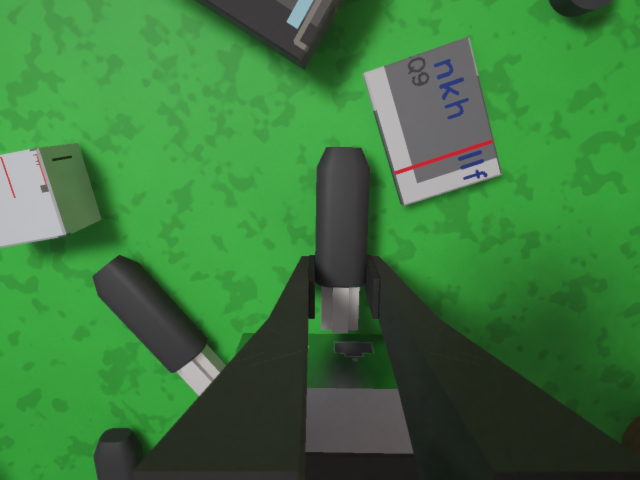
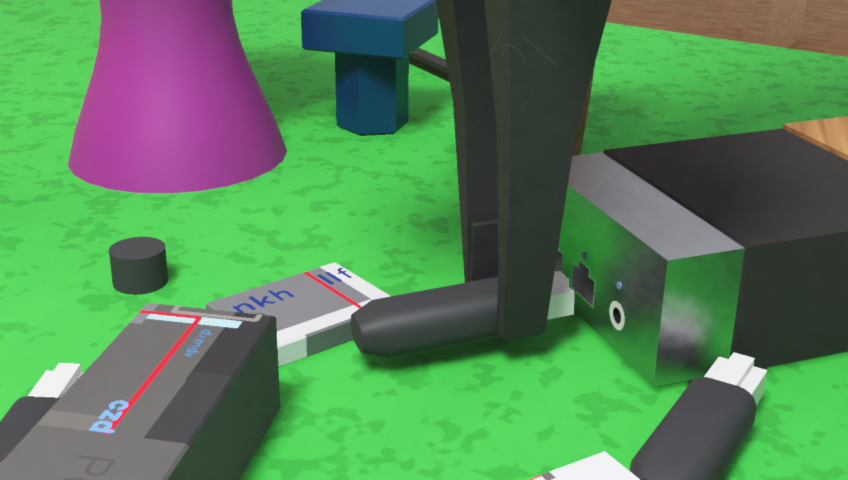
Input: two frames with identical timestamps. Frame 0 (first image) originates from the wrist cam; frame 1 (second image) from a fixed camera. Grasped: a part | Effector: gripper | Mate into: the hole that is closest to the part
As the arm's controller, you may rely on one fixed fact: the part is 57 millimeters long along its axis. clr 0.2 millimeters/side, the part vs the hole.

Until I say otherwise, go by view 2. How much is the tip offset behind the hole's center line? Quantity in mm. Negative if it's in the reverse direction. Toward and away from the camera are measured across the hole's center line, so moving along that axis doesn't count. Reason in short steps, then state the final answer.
View 2: tip at (564, 293), hole at (582, 284)
View 1: tip at (338, 326), hole at (353, 347)
Let g be the gap along the axis, d the offset away from view 2's camera, and s the offset downward in view 2
s ≈ 1.6 mm
In view 2 it looks 5.0 mm out along the axis: 0.9 g + 0.44 d = 5.0
In view 1 it looks -4.8 mm across the axis (right is positive): 0.83 d - 0.55 s = -4.8
Solving: g = 7.9 mm, d = -4.7 mm
Answer: -4.7
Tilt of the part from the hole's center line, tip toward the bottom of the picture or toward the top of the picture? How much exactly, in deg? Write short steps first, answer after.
Tip at (564, 293)
50 mm back along its center line: (382, 328)
If it were straight, that would be at (383, 323)
The difference has a component of 5.0 px toward the bottom of the picture
At about 4.04 px/mm, that's 5.0 / 4.04 = 1.2 mm
Its back end leans asin(1.2 / 50) = 1° that way, so its tip points toward the top of the picture
Answer: up, 1°
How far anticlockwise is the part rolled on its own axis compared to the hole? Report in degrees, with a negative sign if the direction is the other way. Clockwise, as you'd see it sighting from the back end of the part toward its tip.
+1
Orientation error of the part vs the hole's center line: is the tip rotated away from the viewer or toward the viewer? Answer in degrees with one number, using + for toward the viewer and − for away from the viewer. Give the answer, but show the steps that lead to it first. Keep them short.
If it were straight, the part would be seen about 65° from end-on
It's seen about 66° from end-on
Its back end leans 66 - 65 = 1° away from the viewer, so its tip points toward the viewer
Answer: +1
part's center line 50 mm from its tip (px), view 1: (343, 170)
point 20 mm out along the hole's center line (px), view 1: (354, 290)
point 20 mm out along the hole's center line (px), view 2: (514, 295)
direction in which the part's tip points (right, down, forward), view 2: [0.94, -0.16, 0.29]
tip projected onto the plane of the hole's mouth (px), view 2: (591, 289)
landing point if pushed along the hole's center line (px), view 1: (338, 348)
